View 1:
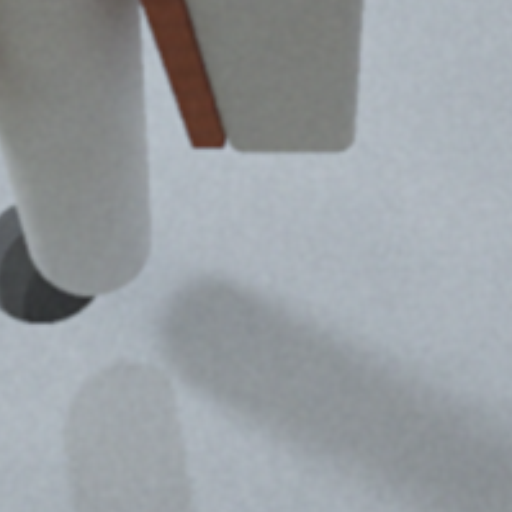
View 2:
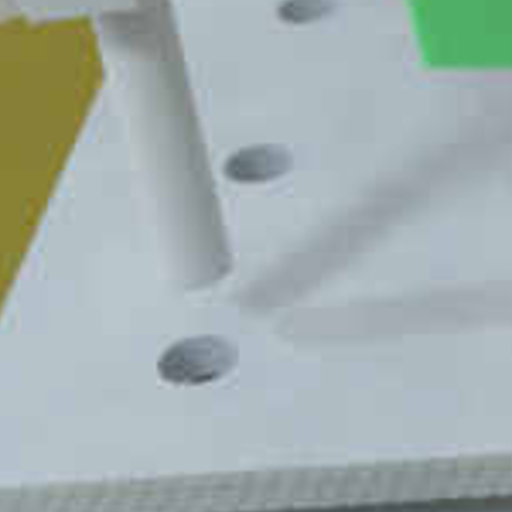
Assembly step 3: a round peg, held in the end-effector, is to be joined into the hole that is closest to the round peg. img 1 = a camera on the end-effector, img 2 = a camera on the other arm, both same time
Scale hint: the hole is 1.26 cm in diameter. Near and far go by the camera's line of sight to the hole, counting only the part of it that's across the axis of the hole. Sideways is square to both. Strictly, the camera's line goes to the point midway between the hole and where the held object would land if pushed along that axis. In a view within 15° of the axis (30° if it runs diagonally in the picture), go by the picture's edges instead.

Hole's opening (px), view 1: (42, 260)
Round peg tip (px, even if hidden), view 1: (90, 238)
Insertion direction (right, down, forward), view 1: [0.00, 0.12, 0.99]
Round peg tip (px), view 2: (198, 275)
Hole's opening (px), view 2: (199, 359)
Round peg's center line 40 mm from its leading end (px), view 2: (133, 15)
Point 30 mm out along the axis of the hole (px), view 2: (144, 189)
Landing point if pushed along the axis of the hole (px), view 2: (216, 332)
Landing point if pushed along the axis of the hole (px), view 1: (113, 269)

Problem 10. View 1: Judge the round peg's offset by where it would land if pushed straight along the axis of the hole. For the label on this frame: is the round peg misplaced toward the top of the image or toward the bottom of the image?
Bottom

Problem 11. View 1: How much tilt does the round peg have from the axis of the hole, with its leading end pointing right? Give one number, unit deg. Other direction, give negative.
-9

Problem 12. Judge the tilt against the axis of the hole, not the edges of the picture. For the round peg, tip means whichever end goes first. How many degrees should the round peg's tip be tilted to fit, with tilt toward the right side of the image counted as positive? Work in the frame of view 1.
9°

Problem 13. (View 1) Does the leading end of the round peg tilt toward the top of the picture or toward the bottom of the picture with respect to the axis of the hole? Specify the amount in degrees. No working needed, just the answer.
Down, 1 deg
